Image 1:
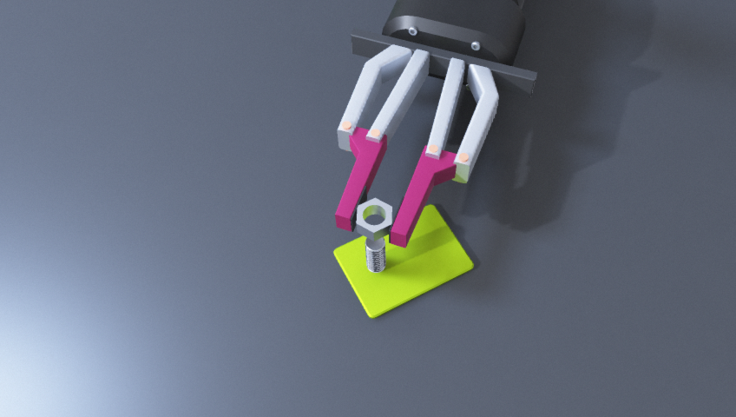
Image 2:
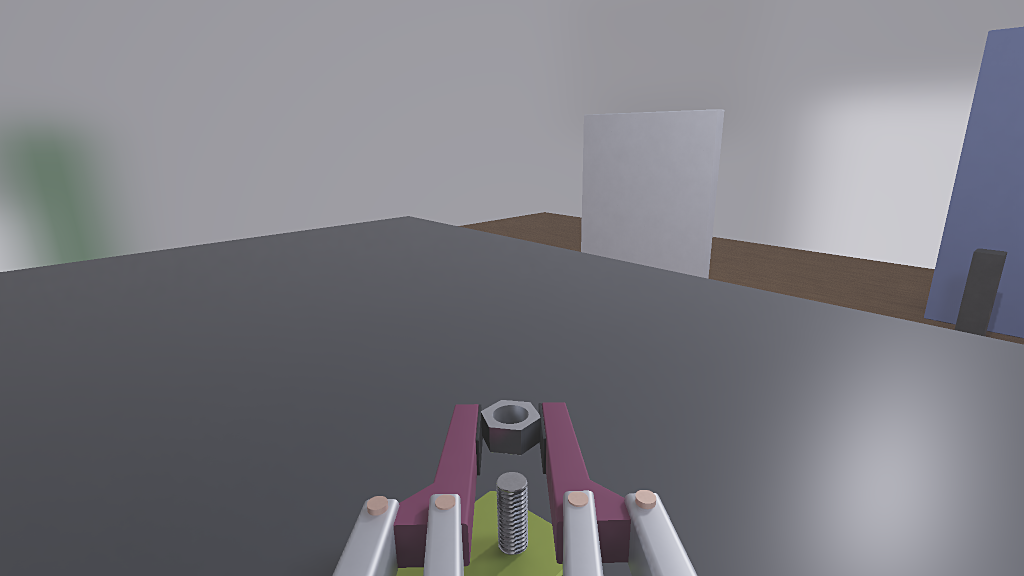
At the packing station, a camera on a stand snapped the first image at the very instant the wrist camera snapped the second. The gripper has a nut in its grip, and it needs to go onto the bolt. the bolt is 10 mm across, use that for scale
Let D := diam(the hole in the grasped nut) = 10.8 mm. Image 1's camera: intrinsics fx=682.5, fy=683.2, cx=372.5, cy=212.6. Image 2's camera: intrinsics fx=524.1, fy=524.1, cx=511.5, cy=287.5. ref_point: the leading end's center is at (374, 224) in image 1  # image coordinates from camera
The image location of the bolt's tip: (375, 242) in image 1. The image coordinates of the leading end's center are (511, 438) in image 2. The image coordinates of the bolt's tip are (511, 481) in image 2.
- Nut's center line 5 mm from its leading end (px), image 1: (374, 218)
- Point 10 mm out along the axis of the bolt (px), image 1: (374, 232)
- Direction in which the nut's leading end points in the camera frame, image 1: [0.03, 0.51, 0.86]
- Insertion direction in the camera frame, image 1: [0.03, 0.51, 0.86]
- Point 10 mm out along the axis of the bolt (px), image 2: (511, 453)
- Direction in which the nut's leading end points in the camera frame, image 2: [0.02, 0.96, 0.29]
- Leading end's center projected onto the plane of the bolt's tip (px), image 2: (512, 482)
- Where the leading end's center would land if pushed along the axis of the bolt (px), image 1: (375, 240)

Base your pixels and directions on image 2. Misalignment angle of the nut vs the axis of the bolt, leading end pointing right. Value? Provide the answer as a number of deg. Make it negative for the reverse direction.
0
